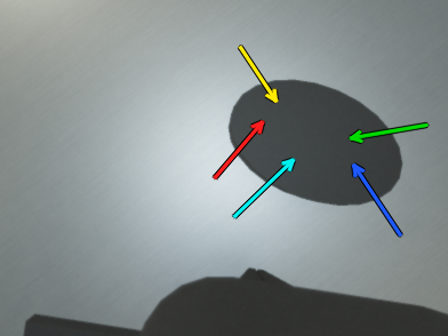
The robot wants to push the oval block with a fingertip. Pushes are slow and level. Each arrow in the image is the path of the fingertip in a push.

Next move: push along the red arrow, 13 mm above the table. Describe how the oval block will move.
It slides, and turns clockwise by about 30° (seen from above).
